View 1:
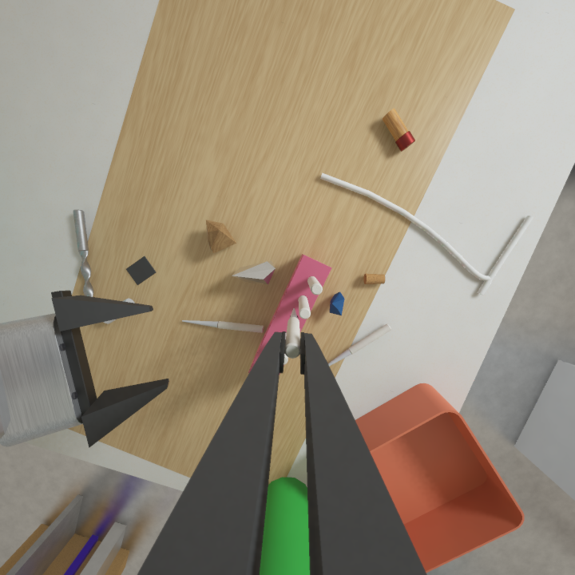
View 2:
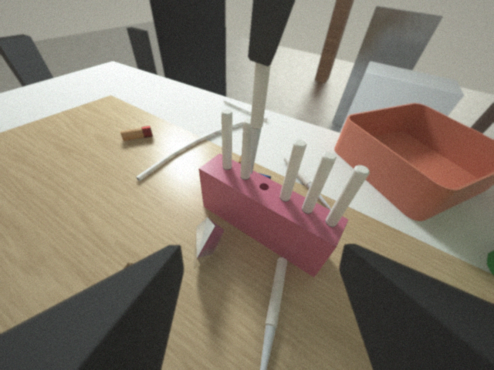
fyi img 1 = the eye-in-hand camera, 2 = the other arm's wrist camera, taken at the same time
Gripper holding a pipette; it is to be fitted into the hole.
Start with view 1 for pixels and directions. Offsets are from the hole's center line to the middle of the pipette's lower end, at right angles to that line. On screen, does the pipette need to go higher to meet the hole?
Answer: No

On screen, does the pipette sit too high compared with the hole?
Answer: Yes

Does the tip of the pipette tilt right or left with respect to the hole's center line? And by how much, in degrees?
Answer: 0 degrees

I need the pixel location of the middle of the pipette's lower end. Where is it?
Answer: (294, 309)

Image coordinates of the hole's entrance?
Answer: (293, 318)

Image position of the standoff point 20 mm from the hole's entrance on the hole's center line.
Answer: (293, 323)

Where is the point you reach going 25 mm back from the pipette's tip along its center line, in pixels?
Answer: (293, 315)

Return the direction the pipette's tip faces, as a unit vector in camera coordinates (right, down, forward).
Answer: [0.03, -0.14, 0.99]

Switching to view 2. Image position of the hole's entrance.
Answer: (264, 186)

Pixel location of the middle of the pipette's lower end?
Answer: (251, 173)

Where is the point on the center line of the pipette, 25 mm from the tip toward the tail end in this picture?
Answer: (253, 150)

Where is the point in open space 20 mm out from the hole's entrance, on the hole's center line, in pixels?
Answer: (266, 170)

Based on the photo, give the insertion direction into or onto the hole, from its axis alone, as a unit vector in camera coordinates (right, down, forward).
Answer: [-0.08, 0.69, 0.72]

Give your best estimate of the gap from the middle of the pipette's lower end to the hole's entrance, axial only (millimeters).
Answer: 13.7

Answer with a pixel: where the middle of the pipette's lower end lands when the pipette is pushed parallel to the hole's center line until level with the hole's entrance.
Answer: (250, 184)

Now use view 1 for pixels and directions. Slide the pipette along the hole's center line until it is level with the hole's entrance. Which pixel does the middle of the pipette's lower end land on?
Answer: (294, 306)
